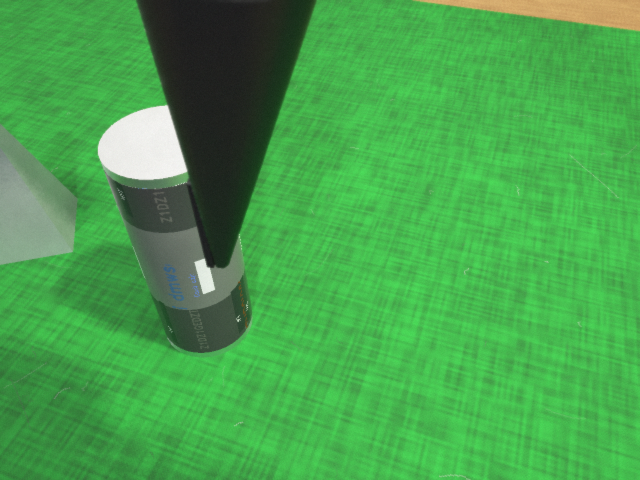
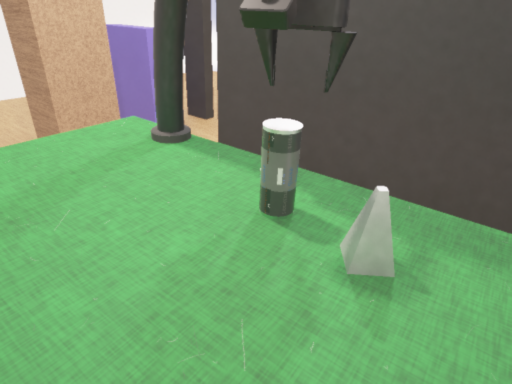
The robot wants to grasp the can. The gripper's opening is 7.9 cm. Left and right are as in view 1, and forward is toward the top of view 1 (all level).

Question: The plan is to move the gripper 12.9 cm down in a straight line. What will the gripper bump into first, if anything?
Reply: The can
